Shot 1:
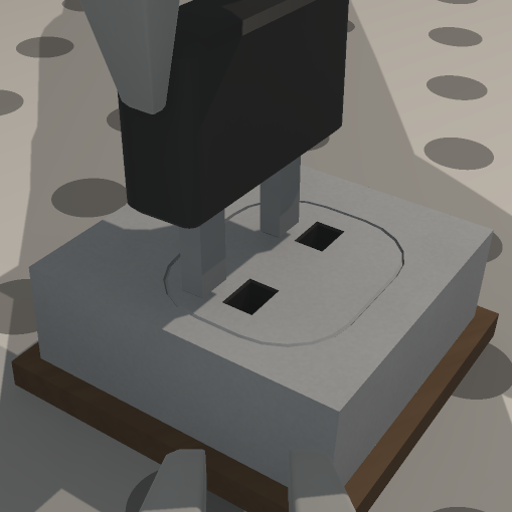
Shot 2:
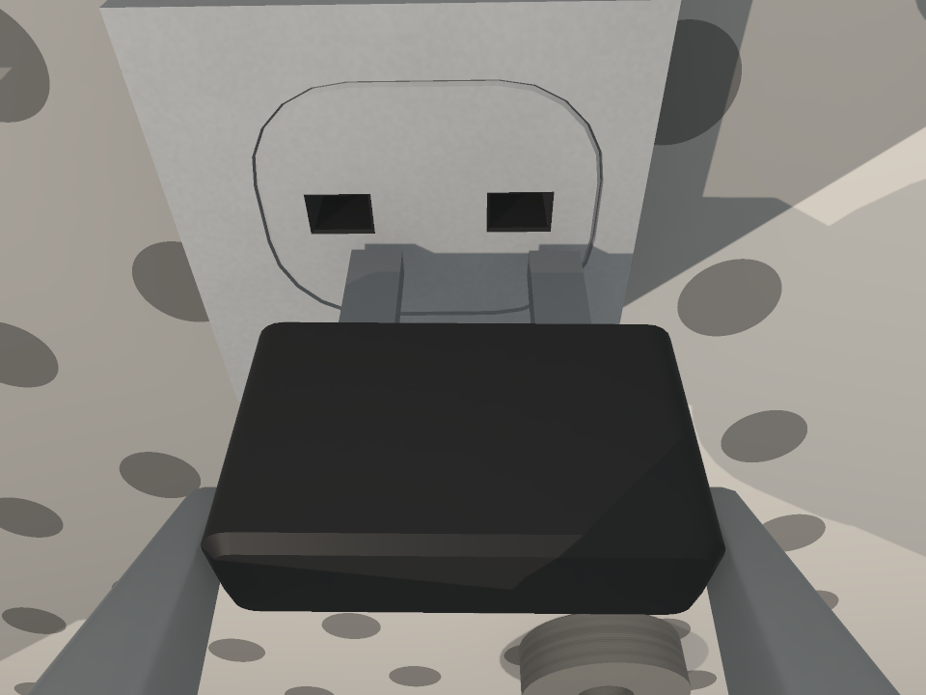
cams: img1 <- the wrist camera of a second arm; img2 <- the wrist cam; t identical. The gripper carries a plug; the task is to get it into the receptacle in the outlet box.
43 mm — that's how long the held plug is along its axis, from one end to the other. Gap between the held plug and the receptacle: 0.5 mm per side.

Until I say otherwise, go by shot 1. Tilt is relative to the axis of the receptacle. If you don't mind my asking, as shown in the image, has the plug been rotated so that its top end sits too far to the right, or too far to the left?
Its top end sits 2° too far to the left.
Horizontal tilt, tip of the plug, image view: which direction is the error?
Right
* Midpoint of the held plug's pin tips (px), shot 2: [465, 260]
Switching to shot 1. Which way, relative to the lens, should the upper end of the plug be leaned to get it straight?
Toward the lens
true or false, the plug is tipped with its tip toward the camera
true
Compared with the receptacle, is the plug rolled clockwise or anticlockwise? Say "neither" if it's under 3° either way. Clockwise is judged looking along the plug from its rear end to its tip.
neither
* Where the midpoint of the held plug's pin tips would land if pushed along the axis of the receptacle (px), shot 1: [243, 264]
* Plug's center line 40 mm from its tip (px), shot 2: [462, 554]
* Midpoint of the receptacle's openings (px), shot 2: [429, 213]
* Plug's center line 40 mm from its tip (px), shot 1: [241, 20]
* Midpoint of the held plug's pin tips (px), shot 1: [243, 256]
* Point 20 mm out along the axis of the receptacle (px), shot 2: [423, 323]
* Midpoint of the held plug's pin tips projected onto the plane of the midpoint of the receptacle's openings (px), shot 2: [465, 252]
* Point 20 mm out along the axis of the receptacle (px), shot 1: [294, 159]
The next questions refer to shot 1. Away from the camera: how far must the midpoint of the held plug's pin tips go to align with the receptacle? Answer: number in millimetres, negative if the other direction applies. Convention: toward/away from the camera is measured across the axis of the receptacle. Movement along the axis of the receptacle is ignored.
1
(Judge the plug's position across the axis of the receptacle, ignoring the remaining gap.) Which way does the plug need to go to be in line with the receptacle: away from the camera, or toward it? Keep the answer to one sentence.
It needs to go away from the camera.
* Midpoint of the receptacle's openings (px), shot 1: [286, 264]
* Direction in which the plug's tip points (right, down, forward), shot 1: [0.01, 0.84, 0.55]
